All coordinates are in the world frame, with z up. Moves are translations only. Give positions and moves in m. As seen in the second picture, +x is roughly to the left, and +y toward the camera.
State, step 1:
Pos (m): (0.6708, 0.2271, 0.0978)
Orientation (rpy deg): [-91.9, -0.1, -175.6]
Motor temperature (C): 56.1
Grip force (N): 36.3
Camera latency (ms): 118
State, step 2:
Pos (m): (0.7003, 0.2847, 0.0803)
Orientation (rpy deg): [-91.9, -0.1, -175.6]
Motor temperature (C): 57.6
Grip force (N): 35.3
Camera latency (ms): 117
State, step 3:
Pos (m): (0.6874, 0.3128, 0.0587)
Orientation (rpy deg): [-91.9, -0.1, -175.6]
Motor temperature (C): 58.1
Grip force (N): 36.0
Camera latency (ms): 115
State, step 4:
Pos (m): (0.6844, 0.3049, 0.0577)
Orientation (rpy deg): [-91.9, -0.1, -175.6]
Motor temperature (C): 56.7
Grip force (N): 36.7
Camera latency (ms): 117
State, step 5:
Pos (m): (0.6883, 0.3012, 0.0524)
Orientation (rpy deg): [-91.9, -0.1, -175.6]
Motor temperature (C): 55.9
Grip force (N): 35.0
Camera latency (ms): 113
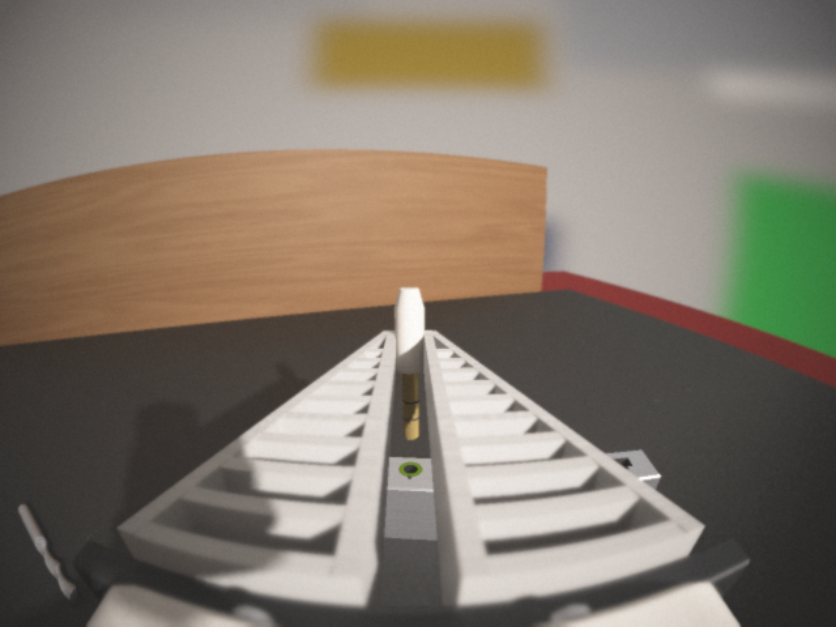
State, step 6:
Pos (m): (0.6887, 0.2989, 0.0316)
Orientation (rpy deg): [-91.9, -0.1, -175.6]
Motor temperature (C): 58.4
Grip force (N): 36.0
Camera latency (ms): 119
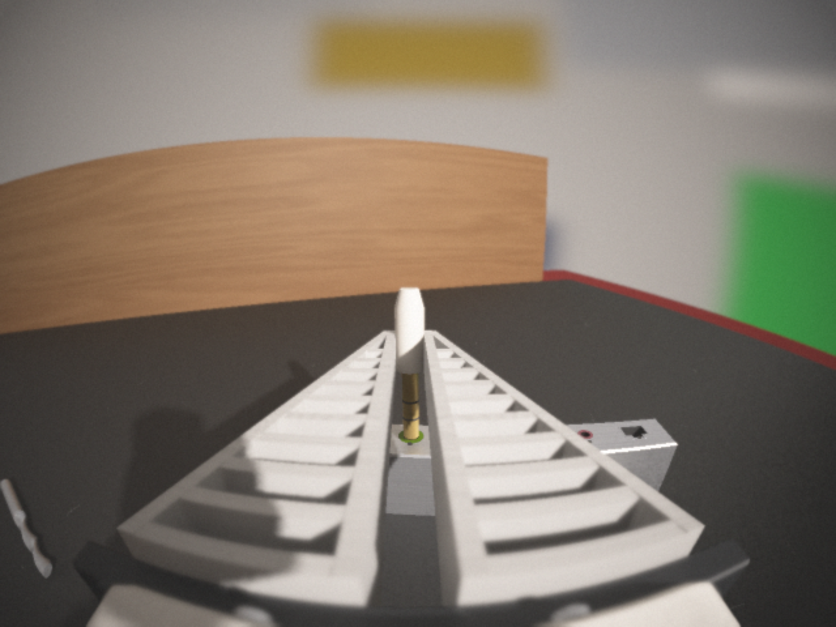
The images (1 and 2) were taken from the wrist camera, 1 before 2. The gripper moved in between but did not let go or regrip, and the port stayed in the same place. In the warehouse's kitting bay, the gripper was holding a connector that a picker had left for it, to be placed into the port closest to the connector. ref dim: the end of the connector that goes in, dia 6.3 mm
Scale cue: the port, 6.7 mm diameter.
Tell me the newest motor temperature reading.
58.4 C

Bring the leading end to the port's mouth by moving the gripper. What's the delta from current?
(0.0004, -0.0047, -0.0027)
